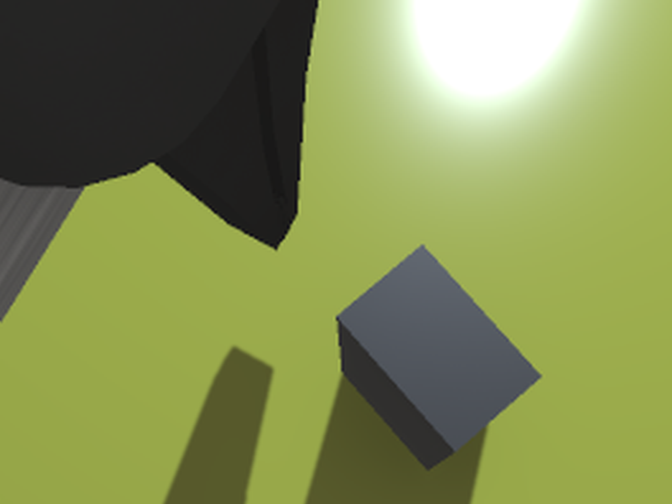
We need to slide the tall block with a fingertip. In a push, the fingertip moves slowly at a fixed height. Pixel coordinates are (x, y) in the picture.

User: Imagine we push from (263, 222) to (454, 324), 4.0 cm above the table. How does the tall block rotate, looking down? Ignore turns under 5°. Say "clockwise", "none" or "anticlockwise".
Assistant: clockwise
